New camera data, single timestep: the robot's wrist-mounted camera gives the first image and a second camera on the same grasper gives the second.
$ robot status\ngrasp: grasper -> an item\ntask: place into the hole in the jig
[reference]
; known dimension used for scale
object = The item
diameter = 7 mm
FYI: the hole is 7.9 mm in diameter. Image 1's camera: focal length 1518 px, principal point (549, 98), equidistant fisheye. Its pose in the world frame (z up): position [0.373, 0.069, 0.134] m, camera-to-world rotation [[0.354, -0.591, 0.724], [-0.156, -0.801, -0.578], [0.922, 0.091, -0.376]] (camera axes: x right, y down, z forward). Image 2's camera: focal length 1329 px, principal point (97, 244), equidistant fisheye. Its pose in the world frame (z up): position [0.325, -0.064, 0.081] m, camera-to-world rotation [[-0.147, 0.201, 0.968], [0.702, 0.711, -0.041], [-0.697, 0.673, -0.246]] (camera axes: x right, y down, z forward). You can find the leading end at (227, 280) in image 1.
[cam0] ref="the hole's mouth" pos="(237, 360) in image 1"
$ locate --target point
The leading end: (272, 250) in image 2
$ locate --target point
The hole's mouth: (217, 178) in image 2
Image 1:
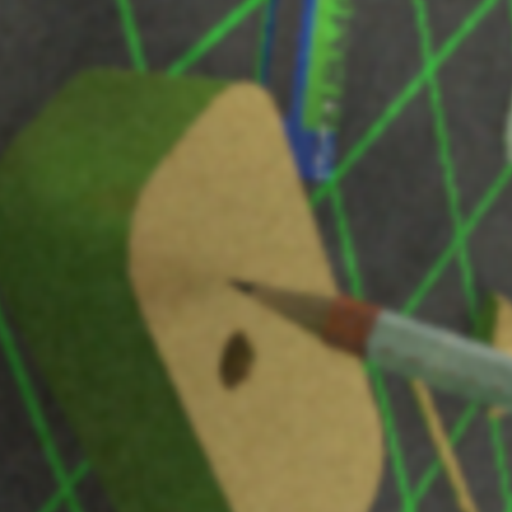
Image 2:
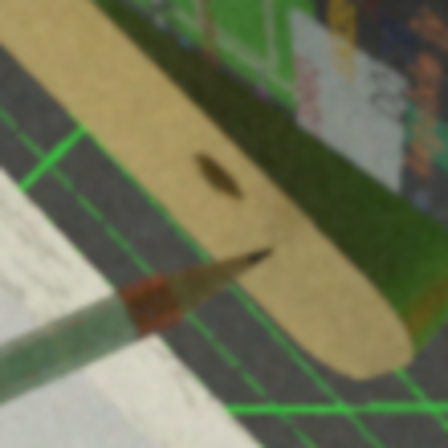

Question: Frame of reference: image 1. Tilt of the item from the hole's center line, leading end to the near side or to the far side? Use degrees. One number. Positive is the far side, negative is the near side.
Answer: -18

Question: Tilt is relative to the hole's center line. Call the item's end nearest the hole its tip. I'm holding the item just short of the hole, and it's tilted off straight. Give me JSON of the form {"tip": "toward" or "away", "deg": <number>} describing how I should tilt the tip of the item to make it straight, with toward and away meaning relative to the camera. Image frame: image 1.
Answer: {"tip": "away", "deg": 18}

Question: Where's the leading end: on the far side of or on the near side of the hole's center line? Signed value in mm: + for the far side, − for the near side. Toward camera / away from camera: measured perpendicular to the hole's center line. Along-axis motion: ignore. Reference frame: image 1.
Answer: -6.4

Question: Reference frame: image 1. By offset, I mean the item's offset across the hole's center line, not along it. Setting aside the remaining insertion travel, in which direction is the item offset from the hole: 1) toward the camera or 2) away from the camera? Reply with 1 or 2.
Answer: 1

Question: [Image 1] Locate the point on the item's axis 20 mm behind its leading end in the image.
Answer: (369, 333)

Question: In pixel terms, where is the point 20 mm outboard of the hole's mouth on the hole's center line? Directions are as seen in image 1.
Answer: (367, 387)

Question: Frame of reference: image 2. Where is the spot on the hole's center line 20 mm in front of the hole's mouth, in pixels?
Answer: (106, 287)

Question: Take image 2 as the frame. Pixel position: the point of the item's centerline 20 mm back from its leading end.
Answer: (131, 315)

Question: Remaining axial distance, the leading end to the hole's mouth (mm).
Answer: 0.3 mm

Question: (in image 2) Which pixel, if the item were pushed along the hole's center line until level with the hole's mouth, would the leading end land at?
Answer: (273, 248)

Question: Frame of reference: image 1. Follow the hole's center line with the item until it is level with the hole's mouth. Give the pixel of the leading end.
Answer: (226, 280)

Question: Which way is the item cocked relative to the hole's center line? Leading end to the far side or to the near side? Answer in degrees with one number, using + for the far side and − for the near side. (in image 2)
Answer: -4

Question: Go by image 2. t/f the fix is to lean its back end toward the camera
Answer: true
